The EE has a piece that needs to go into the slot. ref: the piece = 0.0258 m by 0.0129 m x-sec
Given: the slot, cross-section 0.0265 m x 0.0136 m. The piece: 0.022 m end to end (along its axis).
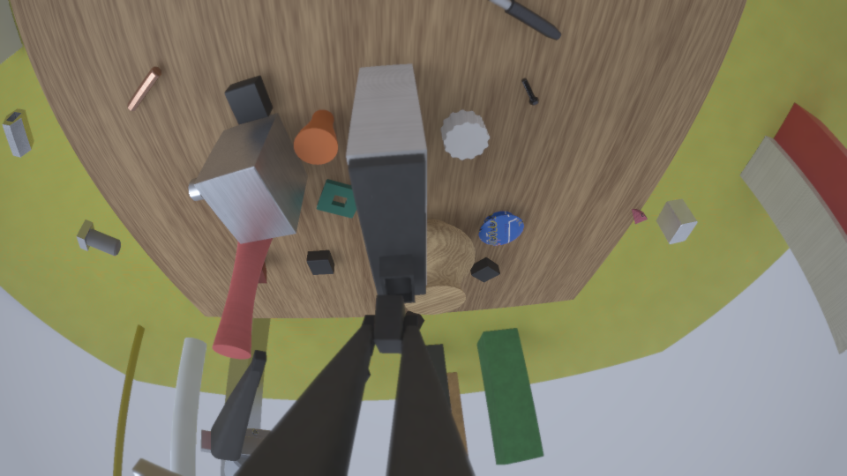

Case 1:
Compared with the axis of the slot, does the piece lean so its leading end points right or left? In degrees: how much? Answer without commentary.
5° right
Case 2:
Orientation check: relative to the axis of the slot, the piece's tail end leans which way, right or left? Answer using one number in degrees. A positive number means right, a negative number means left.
-5
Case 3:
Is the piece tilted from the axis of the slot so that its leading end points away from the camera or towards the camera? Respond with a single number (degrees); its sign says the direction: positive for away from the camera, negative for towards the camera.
-5
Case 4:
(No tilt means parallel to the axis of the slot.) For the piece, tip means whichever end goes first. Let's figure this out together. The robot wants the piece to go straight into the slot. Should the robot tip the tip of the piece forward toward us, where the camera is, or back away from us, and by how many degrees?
Back away from us, 5 degrees.
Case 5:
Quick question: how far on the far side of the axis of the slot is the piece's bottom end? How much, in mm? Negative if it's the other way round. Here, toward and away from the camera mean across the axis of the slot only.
0
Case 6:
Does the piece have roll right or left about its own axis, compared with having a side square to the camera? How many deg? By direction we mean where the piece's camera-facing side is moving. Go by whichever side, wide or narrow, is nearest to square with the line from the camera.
6° left
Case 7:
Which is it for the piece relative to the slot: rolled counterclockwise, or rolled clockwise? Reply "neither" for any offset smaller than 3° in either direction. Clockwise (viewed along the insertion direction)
neither
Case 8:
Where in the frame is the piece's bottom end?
[391, 305]
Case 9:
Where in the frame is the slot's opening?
[398, 291]
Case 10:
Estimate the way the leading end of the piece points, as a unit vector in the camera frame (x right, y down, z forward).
[0.00, -0.83, 0.56]
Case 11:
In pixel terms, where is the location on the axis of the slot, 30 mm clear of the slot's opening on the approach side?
[402, 345]
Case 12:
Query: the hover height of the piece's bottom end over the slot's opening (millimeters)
8
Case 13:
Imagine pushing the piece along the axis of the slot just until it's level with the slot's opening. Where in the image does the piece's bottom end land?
[391, 291]
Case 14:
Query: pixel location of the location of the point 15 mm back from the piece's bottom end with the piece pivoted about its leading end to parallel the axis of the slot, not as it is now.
[393, 332]
